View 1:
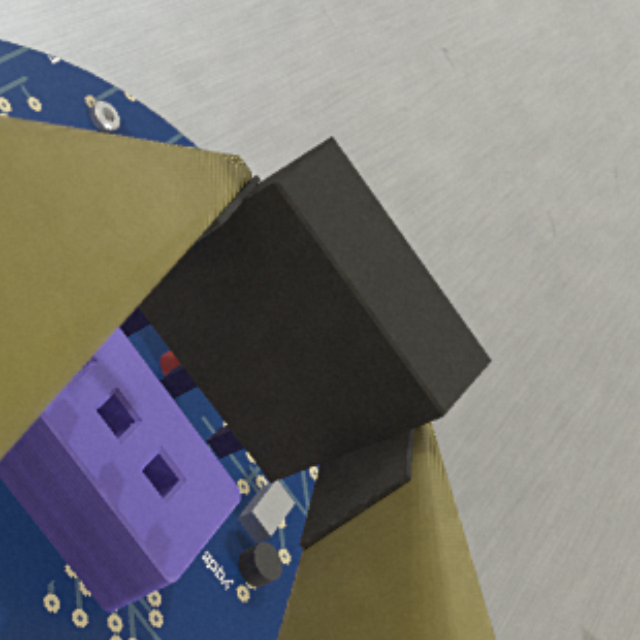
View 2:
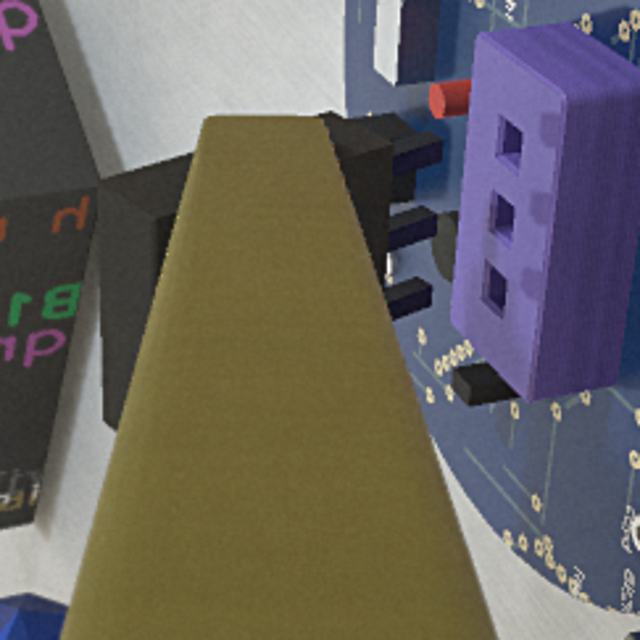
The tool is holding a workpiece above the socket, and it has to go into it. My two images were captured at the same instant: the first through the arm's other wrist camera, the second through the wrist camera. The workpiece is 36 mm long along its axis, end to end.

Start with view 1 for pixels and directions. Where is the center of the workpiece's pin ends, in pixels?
(173, 383)
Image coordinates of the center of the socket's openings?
(118, 414)
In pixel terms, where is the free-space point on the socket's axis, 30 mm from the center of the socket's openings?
(327, 294)
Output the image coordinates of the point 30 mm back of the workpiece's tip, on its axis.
(349, 294)
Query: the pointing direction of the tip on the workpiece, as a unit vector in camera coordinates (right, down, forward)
[-0.65, 0.32, 0.69]
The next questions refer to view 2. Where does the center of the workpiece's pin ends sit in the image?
(429, 220)
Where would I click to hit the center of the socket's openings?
(501, 219)
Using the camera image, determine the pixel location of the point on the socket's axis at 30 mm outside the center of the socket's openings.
(217, 264)
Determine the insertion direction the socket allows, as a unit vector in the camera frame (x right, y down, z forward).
[0.93, -0.15, 0.33]
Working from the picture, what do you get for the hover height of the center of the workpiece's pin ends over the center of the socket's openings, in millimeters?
7.2 mm
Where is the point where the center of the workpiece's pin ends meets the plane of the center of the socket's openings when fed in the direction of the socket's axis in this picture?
(494, 209)
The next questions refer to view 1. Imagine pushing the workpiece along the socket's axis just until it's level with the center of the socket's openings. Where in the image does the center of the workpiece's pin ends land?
(127, 410)
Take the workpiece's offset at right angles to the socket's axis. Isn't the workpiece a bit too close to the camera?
No
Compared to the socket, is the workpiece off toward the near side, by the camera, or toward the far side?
Toward the far side, 1.5 mm.
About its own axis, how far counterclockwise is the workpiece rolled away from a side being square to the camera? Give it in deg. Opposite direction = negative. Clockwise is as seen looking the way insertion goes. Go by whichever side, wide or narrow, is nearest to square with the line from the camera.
12
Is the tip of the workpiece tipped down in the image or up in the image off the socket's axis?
Up
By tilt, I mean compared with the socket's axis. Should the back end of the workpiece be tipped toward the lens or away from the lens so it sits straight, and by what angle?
Away from the lens, 15°
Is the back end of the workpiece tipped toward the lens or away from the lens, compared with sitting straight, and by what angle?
Toward the lens, 15°
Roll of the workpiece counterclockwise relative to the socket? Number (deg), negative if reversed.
0
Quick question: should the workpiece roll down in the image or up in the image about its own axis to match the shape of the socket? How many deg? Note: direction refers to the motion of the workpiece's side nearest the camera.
0°
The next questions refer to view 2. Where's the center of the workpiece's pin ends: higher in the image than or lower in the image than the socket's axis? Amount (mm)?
Higher, 1.0 mm
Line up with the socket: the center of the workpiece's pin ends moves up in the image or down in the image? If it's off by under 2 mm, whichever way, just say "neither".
neither
